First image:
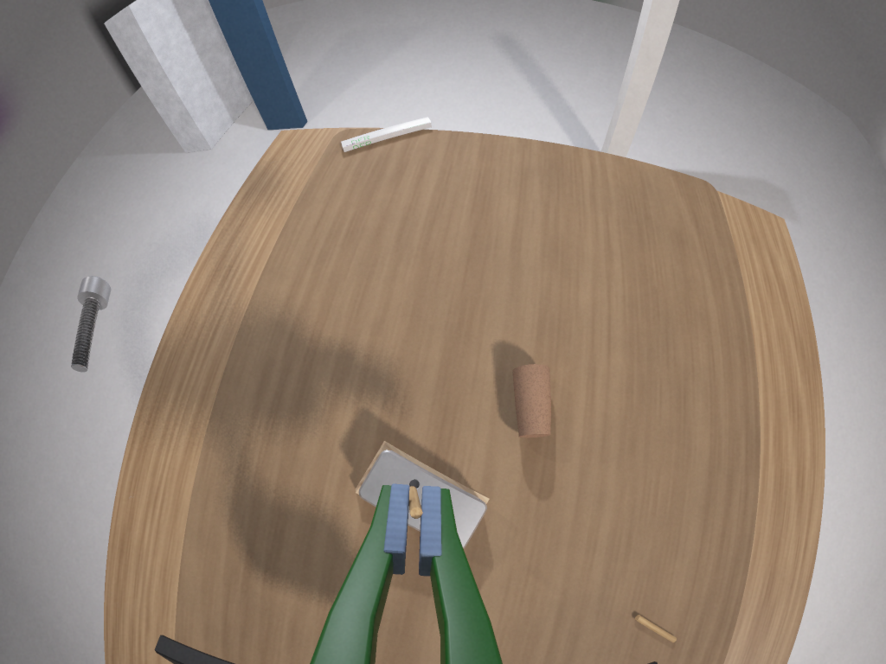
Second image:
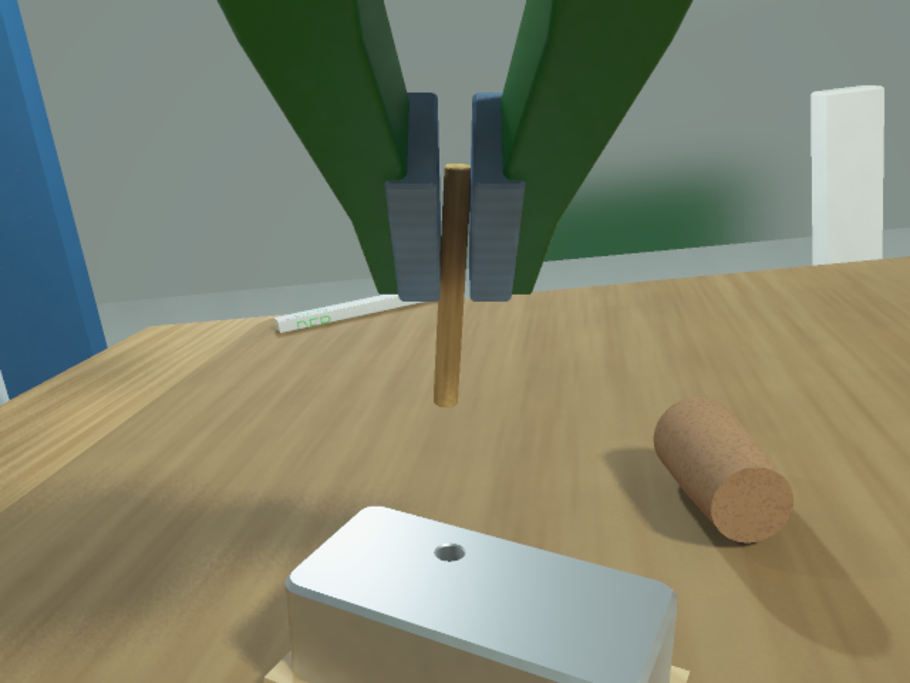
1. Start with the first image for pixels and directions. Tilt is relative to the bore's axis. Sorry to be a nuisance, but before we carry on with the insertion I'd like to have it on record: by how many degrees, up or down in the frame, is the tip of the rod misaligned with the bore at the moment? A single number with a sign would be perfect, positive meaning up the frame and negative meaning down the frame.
+5°

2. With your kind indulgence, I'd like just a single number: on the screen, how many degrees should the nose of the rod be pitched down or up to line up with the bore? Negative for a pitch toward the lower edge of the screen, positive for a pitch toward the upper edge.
-5°

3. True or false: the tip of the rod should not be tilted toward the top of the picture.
True

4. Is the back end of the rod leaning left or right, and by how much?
Right, 3°

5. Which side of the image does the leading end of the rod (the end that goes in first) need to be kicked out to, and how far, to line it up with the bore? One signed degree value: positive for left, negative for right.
-3°

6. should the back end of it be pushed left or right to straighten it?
left
